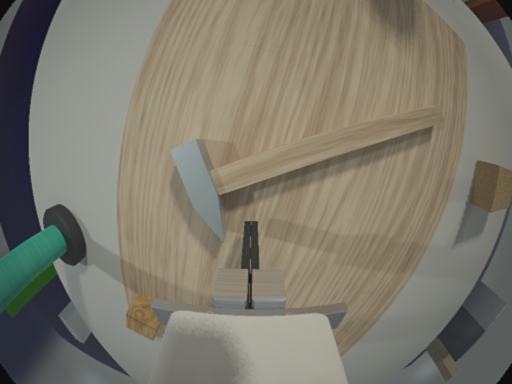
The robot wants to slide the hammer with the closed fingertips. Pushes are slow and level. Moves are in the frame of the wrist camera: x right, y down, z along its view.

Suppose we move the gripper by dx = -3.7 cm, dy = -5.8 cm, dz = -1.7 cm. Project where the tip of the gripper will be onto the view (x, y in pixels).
[202, 157]

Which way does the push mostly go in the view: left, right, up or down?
up

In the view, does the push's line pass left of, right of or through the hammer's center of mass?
Left of it

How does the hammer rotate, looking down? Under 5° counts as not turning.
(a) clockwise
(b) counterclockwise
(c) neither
a
